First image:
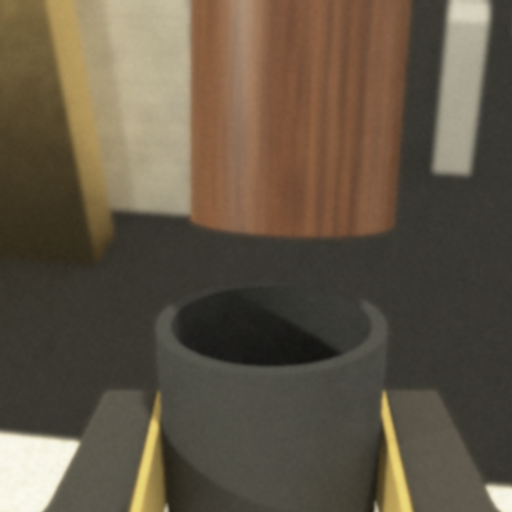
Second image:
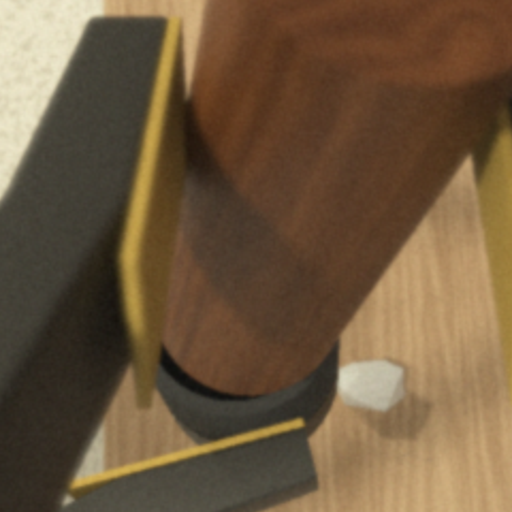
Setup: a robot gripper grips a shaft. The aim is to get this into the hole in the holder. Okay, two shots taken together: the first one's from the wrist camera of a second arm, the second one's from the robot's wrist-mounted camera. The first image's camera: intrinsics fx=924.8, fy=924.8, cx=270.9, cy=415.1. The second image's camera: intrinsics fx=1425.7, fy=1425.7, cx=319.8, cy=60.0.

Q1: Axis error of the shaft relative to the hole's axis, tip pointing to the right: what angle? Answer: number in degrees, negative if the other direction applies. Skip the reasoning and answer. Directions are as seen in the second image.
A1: -9
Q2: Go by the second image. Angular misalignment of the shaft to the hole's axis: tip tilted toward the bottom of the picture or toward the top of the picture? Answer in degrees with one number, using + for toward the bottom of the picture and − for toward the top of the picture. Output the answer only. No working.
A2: 1
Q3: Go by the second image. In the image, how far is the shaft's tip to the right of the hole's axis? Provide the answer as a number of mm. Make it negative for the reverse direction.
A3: 2.1
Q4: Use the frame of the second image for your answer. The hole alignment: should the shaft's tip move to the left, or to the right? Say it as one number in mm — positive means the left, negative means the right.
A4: 2.1
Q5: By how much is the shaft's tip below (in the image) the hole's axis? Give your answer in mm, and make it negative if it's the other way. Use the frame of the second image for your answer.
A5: 1.5
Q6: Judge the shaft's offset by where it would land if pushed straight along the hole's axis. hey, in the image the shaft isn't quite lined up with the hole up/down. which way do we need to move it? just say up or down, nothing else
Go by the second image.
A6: up
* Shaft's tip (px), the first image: x=291, y=220
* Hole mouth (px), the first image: x=271, y=322
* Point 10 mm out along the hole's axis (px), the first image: x=271, y=228
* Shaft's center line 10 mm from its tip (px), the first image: x=295, y=115
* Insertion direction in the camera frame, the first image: [0.00, 0.87, 0.49]
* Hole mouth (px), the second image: x=234, y=309
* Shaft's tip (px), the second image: x=248, y=299
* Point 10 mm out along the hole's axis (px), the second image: x=228, y=286
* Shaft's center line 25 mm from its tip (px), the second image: x=278, y=228
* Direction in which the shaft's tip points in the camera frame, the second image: [-0.15, 0.41, 0.90]
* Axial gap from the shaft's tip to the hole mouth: 10.3 mm
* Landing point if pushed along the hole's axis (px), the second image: x=253, y=322
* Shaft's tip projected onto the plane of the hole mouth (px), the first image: x=290, y=316
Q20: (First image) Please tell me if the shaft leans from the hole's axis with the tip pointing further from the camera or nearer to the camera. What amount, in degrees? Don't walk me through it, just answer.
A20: 9° nearer
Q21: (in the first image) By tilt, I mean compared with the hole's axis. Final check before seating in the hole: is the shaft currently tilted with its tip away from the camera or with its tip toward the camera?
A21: It is tilted with its tip 9° toward the camera.
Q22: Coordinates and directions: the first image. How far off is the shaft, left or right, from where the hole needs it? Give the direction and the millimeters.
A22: 2.0 mm right
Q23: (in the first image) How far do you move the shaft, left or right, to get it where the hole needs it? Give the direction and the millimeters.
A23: 2.0 mm left
